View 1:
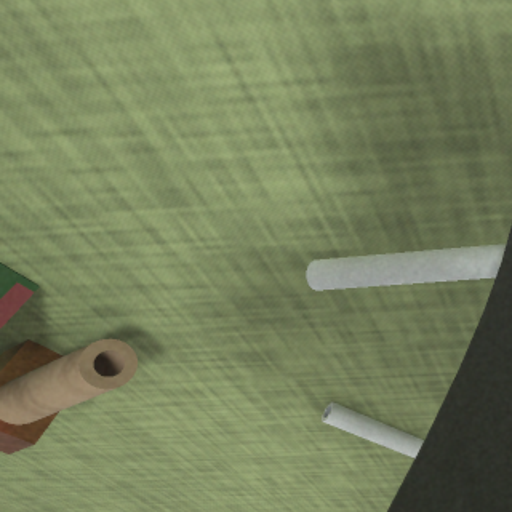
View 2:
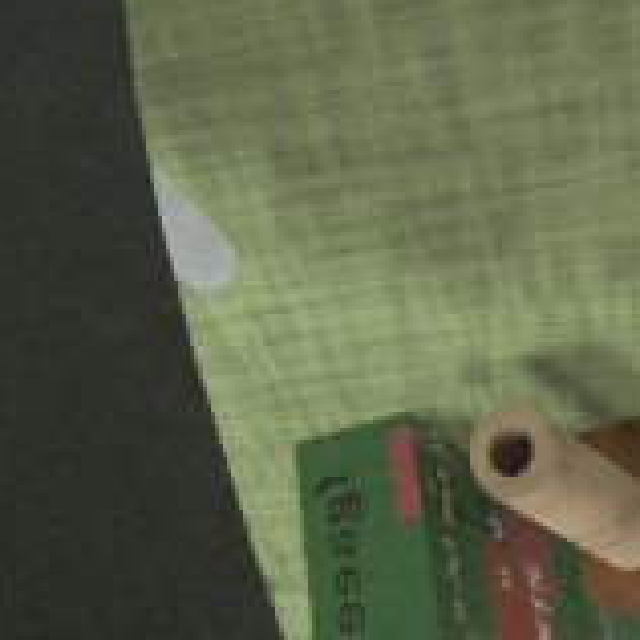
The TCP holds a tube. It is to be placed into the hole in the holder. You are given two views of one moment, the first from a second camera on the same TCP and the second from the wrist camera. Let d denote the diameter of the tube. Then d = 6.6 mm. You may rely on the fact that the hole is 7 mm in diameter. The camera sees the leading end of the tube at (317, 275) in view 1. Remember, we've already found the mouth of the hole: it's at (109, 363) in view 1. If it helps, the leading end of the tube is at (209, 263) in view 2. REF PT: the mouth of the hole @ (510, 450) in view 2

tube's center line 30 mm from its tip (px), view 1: (444, 265)
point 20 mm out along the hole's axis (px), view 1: (158, 342)
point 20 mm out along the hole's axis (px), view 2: (441, 407)
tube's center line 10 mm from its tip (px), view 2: (177, 231)
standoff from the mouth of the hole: 73.4 mm
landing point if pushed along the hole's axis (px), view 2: (511, 451)
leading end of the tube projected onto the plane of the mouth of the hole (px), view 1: (109, 364)
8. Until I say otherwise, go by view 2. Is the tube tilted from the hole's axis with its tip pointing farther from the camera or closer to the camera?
farther
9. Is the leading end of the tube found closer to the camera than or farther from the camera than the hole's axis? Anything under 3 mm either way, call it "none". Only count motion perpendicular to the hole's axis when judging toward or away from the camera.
none
